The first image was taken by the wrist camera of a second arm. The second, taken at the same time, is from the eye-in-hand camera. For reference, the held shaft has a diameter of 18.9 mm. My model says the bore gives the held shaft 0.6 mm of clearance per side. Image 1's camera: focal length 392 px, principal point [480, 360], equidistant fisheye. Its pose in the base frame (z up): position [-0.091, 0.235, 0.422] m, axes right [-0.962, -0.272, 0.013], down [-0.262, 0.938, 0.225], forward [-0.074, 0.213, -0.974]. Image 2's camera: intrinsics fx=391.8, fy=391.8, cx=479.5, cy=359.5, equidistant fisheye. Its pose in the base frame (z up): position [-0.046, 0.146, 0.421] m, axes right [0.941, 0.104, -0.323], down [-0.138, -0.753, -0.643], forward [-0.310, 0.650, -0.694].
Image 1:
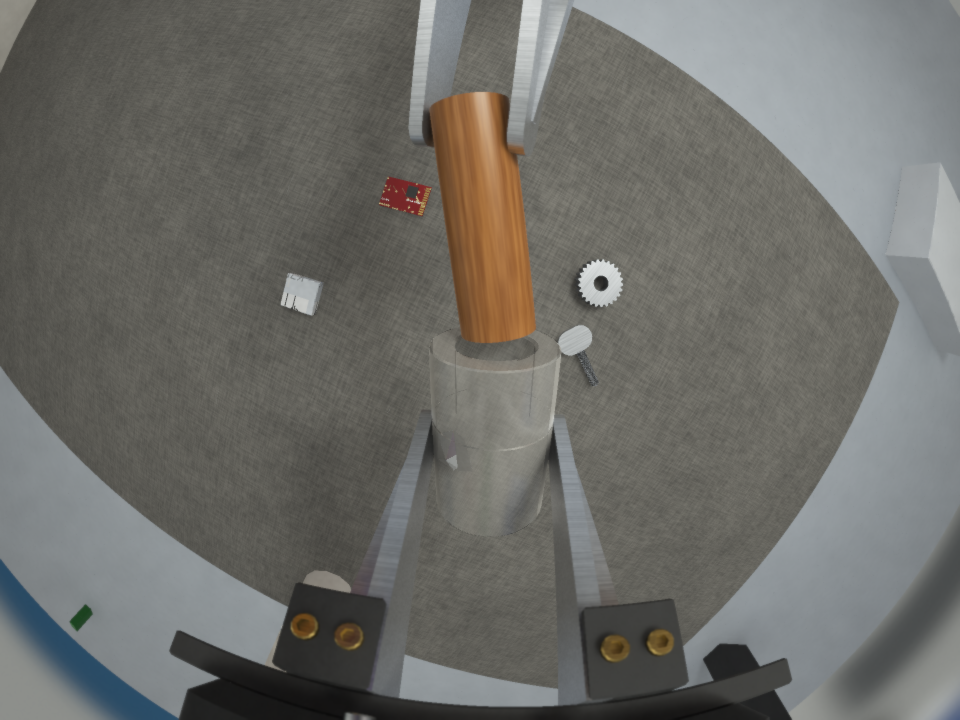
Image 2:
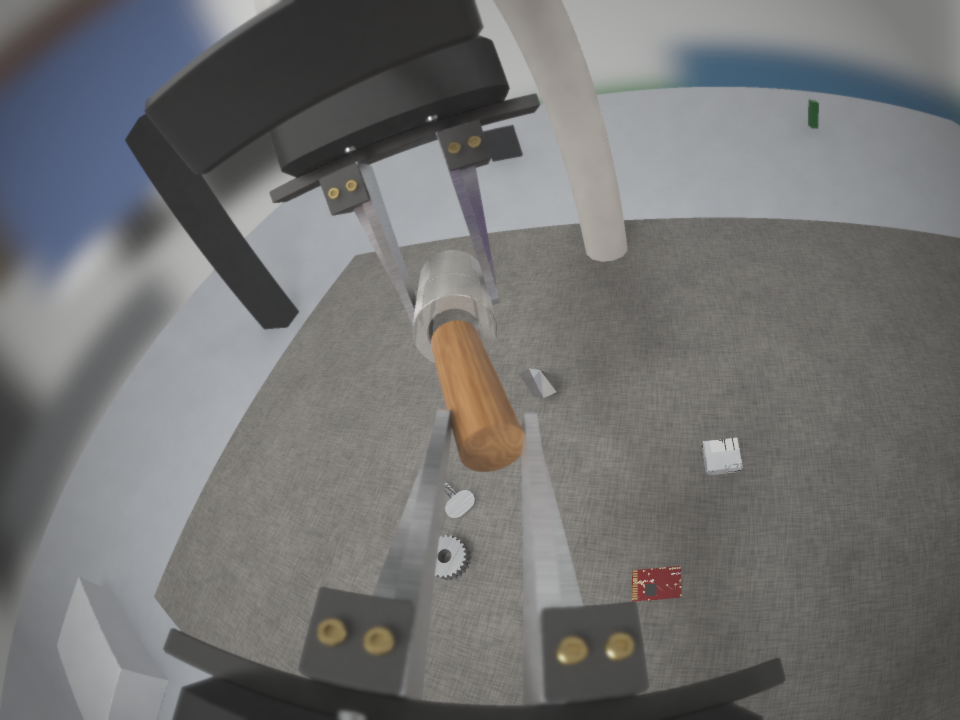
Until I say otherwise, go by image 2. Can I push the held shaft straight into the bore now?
No. Tilt the held shaft's rear end 9 deg left, pivoting on its tip. Shift the held shaft 0.23 cm toward the camera. Then slide it straight in.
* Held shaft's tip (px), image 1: [498, 330]
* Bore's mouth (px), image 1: [495, 343]
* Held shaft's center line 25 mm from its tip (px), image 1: [486, 230]
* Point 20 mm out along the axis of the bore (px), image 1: [497, 263]
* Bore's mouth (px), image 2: [455, 333]
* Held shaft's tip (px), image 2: [455, 342]
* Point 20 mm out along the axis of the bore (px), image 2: [456, 363]
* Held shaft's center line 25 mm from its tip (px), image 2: [469, 380]
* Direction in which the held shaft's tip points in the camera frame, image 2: [-0.23, -0.55, 0.80]
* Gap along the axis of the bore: 0.28 cm
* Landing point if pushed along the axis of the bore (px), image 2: [455, 338]
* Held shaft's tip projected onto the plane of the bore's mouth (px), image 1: [498, 340]
